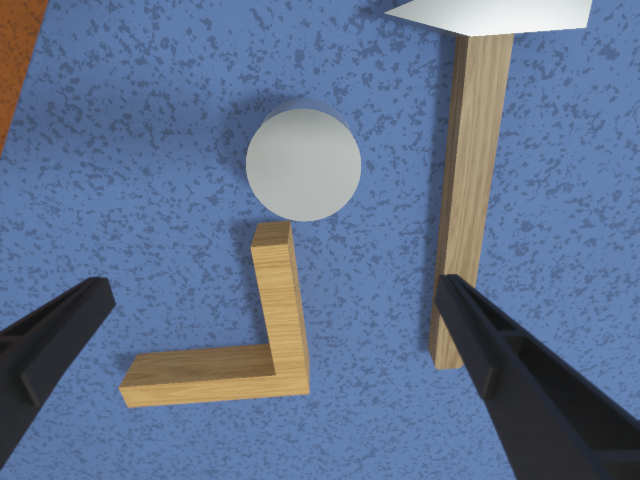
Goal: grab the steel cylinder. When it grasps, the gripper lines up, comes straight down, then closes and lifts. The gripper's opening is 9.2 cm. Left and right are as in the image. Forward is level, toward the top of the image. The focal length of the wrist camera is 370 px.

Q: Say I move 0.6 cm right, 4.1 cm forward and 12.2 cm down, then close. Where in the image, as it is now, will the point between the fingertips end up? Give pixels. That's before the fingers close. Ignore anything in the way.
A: (302, 89)

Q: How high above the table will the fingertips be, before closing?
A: 2.1 cm

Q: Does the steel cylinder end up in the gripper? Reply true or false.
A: false
